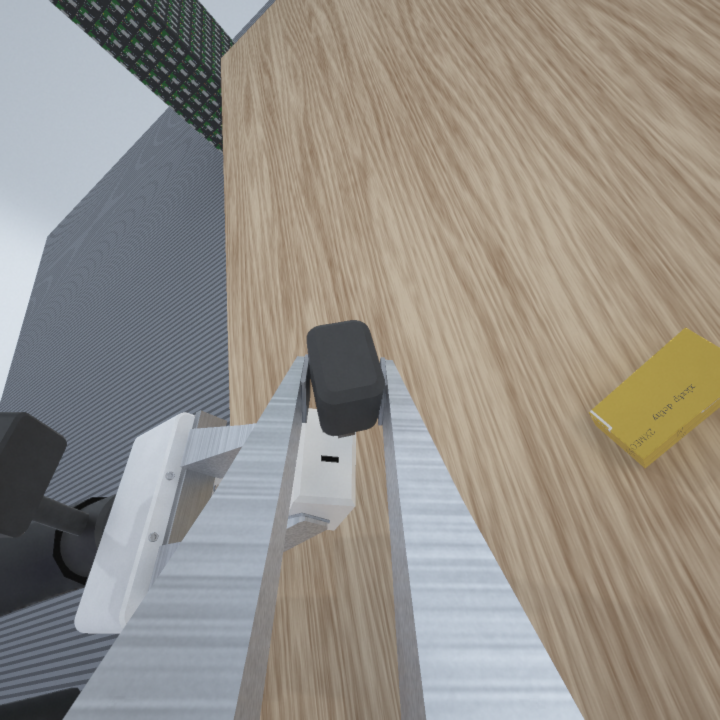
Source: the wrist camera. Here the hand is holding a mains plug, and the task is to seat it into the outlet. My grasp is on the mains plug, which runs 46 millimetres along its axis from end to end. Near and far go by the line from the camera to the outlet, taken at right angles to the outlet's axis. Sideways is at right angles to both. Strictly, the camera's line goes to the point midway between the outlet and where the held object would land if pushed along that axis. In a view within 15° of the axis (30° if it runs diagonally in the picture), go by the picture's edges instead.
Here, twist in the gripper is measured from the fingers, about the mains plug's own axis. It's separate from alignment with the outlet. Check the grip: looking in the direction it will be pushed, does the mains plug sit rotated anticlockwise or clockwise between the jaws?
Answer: It sits rotated anticlockwise between the jaws.
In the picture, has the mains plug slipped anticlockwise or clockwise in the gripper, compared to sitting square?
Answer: anticlockwise
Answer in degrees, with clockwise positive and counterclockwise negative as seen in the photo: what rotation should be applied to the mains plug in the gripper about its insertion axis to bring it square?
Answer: +14°
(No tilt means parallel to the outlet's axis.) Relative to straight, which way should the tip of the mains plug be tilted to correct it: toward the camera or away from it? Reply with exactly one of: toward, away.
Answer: toward
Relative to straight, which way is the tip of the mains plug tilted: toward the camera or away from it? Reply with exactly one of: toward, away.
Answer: away
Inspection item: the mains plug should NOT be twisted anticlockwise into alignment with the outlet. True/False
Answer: True
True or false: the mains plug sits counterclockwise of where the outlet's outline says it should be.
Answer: True.
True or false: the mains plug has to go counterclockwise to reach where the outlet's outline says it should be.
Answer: False.
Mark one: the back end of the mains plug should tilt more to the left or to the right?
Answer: right
